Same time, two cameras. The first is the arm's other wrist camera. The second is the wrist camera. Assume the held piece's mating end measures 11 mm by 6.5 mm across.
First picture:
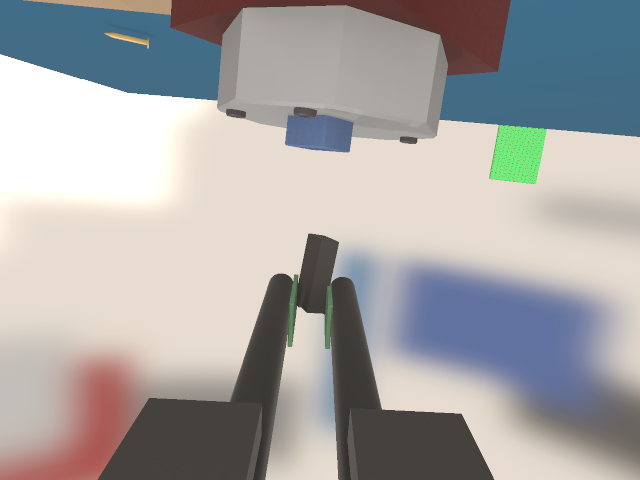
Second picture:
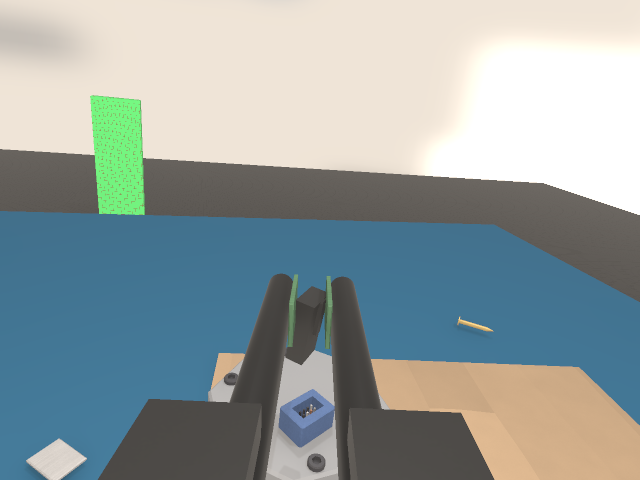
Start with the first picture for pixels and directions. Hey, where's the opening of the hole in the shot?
[316, 148]
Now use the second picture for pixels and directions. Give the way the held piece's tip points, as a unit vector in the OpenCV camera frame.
[-0.19, 0.90, 0.38]
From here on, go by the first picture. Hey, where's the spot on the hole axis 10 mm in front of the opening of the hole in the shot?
[313, 178]
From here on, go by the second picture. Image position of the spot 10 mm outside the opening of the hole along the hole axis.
[310, 386]
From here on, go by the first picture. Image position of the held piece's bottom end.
[323, 237]
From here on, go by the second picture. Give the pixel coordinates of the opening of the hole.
[308, 406]
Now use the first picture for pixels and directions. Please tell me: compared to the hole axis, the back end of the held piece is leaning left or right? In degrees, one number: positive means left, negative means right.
5
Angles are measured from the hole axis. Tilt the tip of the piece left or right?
Left
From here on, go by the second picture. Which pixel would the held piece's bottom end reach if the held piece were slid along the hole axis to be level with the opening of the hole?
[293, 416]
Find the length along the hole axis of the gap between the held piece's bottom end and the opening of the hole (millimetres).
28.8
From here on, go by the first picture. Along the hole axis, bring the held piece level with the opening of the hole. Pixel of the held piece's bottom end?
[334, 150]
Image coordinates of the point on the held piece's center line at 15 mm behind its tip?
[314, 280]
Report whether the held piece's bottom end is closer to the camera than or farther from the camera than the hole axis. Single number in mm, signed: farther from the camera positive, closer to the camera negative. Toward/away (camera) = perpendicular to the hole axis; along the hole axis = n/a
-5.6
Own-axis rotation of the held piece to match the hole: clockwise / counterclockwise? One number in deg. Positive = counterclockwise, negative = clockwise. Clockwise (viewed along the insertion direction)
-21
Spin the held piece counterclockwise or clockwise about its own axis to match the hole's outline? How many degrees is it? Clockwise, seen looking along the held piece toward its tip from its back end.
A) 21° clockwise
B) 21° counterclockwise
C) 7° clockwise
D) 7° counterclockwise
A
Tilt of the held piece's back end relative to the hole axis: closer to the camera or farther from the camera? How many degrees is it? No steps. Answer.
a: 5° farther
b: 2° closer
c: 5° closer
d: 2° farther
b
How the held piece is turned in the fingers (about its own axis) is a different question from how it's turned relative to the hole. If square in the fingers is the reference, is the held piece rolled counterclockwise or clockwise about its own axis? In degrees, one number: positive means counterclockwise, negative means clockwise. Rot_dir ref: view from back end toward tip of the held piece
-25
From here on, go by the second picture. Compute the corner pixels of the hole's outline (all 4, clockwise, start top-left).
[291, 408], [312, 396], [324, 405], [303, 418]
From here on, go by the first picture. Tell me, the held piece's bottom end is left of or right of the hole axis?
right
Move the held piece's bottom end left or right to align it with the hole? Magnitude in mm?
5.7 mm left
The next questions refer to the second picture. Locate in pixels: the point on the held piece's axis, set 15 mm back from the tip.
[307, 319]
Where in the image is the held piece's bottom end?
[300, 354]
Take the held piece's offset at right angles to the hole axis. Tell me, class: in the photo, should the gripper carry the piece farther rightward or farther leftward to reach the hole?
It should carry it farther rightward.
